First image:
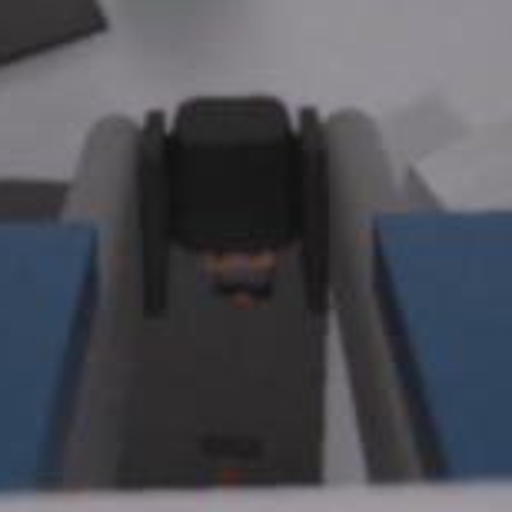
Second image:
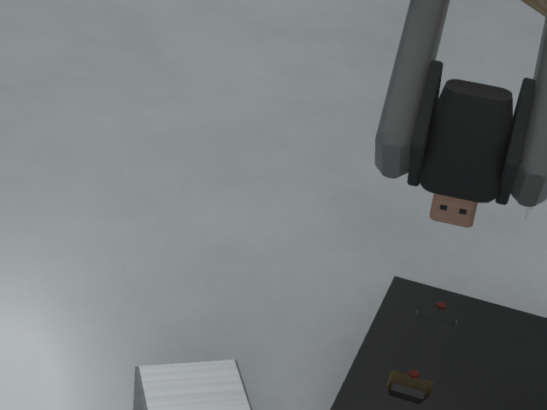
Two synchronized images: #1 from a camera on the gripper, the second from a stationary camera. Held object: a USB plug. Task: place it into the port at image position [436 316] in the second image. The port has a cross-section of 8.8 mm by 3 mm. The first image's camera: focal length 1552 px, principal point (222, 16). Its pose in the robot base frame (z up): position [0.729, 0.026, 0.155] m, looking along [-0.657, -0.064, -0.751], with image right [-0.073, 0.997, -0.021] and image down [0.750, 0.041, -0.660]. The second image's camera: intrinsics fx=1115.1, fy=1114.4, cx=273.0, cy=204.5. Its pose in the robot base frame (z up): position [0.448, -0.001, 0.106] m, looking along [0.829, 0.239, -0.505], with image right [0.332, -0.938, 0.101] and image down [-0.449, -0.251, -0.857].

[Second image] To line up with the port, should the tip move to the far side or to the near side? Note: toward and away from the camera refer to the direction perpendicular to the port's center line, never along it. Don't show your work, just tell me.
far side

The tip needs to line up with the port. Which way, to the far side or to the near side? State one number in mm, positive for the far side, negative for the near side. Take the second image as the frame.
9.1

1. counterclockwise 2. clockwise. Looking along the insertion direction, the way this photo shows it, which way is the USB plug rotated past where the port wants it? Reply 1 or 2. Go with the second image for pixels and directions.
1

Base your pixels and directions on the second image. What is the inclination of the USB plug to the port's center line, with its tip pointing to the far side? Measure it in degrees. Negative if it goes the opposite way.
0.0

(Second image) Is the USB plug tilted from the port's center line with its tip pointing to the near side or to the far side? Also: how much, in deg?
0.0°

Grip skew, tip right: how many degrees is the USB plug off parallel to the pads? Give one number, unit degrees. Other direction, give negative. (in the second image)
0.0
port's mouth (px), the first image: (230, 444)
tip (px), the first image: (235, 262)
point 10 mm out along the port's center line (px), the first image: (229, 407)
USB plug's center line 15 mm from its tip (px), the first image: (233, 187)
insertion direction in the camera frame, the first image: [0.02, 0.66, 0.75]
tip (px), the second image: (450, 221)
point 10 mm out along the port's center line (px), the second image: (445, 277)
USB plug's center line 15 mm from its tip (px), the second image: (465, 151)
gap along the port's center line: 28.3 mm
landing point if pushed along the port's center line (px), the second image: (425, 340)
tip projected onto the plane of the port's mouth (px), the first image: (238, 379)

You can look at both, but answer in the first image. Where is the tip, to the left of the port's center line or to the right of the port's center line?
right

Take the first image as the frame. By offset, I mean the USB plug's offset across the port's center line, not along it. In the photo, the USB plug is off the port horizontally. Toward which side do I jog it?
The left side
